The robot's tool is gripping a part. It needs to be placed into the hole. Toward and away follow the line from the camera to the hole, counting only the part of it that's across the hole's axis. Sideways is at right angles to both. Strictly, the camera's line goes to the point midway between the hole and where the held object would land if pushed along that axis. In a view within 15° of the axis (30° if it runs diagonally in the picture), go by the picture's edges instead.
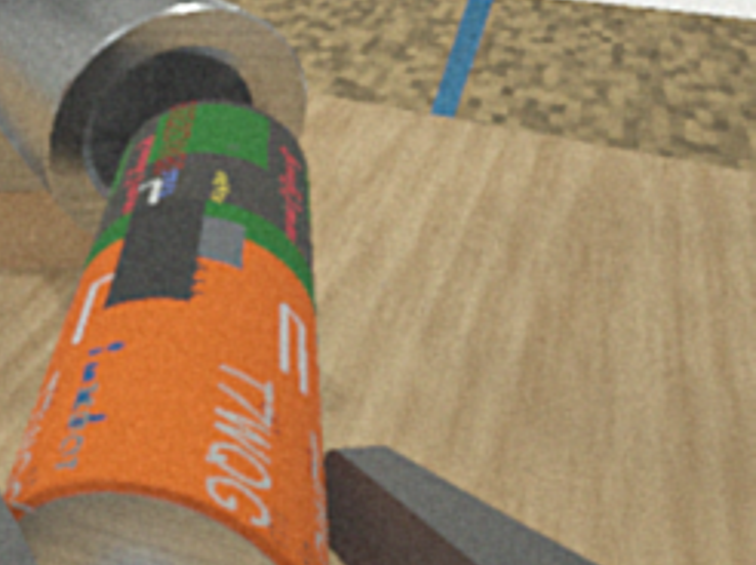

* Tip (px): [210, 178]
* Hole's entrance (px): [176, 135]
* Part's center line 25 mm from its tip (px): [195, 276]
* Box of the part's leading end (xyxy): [120, 98, 309, 253]
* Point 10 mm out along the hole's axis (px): [211, 164]
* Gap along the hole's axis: 11.5 mm
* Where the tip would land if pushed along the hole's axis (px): [169, 144]
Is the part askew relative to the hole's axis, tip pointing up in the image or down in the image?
Up
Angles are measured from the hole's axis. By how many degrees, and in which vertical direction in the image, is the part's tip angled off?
19° up
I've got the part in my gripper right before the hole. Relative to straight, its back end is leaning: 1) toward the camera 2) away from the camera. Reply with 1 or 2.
1
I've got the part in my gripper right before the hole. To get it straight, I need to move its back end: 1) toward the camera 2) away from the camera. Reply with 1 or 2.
2
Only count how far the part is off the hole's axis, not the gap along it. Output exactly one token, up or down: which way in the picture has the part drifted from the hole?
down
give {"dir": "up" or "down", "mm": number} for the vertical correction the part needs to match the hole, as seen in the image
{"dir": "up", "mm": 1.3}
